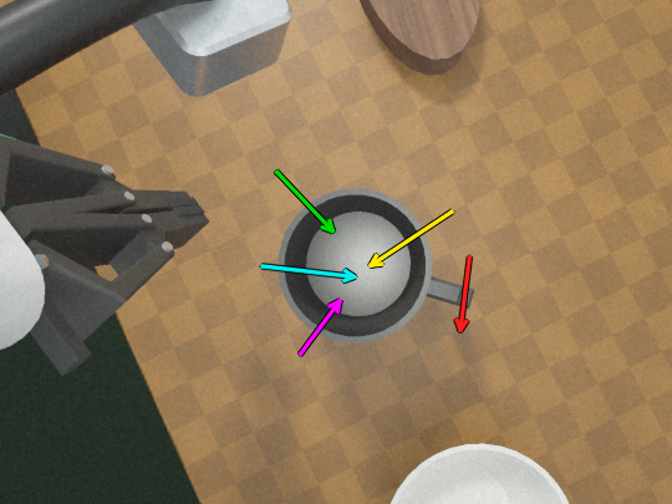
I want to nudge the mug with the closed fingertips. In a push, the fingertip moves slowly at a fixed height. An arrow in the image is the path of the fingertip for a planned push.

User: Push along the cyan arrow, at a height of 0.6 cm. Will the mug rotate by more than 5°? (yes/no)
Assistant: yes
